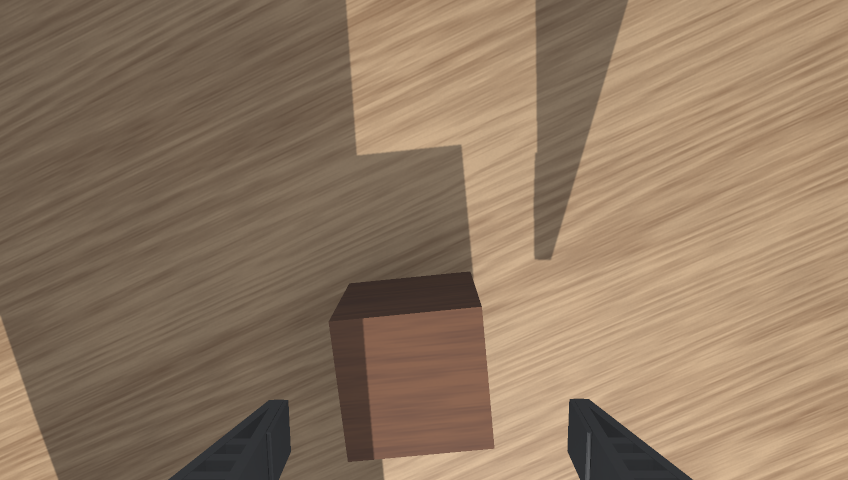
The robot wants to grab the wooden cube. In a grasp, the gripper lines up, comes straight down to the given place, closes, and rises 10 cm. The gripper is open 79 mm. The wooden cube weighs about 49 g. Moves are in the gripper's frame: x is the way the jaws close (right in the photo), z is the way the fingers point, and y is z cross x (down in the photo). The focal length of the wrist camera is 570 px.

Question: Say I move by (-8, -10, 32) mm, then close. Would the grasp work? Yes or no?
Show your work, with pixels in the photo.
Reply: Open fingertips: (287, 349) and (522, 348)
Their height above the table: 15 mm
Way in: clear.
The fingers overlap it by 28 mm from their tips.
Width at the pads: 44 mm
Once gripped, the pads press on it head-on.
Weight: about 49 g
Center of mass: (414, 357), 1 mm horizontally from the middle of where it's gripped
The pads can hold that.
Answer: Yes
